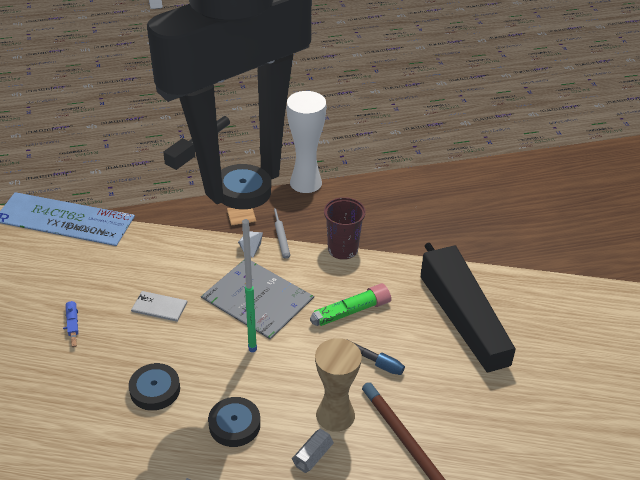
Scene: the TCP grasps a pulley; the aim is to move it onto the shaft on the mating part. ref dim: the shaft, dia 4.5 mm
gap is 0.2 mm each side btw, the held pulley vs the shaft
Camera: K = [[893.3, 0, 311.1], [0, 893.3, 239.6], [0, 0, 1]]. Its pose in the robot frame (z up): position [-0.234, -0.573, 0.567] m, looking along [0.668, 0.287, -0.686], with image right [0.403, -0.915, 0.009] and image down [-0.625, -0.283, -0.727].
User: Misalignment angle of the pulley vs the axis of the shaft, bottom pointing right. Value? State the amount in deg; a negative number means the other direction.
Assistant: -3.1
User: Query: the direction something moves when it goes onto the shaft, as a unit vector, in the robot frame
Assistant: [0.00, 0.00, -1.00]
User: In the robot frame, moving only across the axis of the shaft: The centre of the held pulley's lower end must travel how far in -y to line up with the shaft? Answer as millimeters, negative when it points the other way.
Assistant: 1.4
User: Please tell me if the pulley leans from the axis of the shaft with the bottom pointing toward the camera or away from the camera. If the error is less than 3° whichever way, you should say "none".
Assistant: none
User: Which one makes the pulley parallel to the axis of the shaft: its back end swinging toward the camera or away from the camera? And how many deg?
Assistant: 1.9° toward
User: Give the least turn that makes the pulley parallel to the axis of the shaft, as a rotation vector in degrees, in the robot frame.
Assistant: [-2, -3, 0]
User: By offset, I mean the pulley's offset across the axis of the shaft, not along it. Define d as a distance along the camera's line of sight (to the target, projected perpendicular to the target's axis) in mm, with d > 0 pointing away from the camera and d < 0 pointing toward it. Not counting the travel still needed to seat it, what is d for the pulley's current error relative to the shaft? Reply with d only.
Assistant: 1.5
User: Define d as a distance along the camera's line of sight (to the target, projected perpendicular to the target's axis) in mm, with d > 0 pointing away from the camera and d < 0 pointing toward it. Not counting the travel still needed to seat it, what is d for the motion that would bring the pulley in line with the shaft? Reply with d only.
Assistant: -1.5
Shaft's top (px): (245, 220)
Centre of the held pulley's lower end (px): (242, 192)
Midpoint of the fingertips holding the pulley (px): (242, 185)
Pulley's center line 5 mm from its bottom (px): (242, 186)
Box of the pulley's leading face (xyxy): [214, 175, 270, 210]
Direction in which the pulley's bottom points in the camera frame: [-0.06, 0.75, 0.66]
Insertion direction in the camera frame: [-0.01, 0.73, 0.69]
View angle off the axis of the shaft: 48.0°
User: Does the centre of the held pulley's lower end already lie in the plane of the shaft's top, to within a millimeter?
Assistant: No
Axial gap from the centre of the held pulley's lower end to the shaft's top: 23.0 mm
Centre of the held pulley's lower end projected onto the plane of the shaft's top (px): (244, 218)
